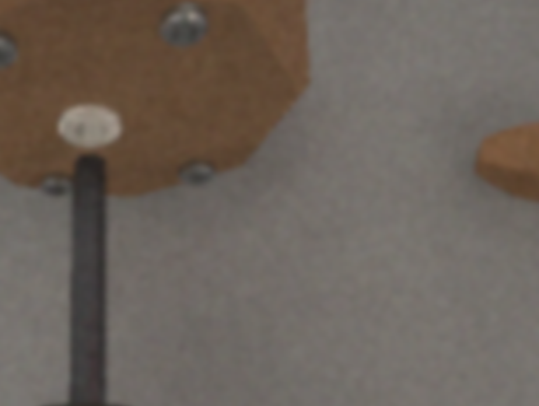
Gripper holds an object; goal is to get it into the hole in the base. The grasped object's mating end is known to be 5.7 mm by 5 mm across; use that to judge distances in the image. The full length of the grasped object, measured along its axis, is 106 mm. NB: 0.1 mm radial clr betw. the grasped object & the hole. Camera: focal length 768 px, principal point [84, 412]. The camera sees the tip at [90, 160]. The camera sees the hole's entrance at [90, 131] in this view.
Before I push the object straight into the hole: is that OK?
Yes. It's lined up and straight, so slide it straight in.
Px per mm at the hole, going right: 6.1
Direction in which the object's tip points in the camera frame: [0.01, -0.98, 0.19]
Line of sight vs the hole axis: 59°
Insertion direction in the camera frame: [0.00, -0.98, 0.19]
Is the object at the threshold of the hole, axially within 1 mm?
No
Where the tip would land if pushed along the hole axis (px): [90, 131]
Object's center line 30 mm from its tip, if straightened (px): [90, 337]
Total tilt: 1°
